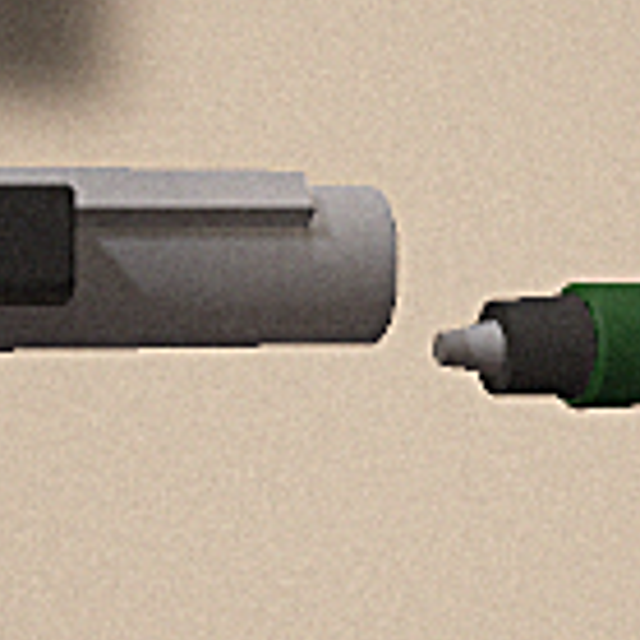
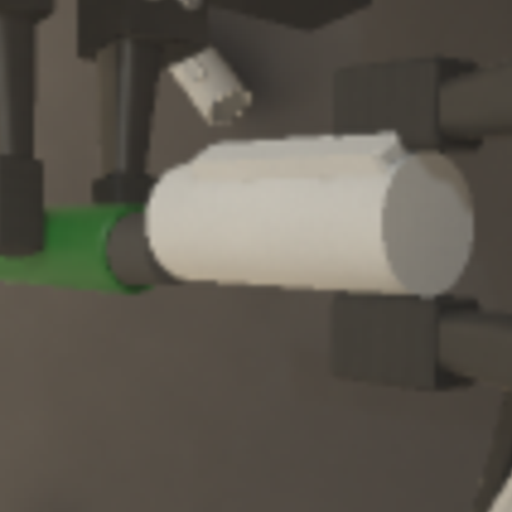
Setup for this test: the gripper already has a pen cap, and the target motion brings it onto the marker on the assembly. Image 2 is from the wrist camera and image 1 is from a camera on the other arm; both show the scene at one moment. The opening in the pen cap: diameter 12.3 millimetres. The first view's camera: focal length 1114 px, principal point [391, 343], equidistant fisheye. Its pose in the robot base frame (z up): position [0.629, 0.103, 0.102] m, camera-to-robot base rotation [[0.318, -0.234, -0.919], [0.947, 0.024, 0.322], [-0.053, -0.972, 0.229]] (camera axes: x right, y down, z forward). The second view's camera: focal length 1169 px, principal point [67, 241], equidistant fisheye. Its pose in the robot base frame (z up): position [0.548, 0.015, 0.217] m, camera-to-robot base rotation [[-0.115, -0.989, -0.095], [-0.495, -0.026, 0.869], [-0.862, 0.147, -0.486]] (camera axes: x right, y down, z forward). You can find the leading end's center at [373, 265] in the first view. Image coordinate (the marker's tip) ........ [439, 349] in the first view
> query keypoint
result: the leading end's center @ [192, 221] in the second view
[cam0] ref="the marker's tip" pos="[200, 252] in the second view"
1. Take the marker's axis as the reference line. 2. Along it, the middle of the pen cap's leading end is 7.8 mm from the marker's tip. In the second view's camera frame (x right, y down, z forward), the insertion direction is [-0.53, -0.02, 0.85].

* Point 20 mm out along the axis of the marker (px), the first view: [238, 353]
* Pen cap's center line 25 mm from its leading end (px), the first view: [103, 265]
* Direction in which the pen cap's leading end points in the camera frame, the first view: [0.94, -0.02, 0.33]
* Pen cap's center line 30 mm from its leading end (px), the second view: [365, 223]
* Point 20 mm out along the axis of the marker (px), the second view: [301, 256]
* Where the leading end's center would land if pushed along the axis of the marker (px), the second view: [155, 221]
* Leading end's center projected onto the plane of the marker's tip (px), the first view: [451, 266]
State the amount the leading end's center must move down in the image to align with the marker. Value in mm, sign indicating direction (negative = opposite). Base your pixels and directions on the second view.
+4.0
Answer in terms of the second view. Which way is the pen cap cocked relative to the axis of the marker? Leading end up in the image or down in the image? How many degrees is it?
0.0 degrees
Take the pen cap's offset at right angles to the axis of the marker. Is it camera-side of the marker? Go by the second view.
Yes.
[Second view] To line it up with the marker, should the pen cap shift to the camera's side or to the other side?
the other side
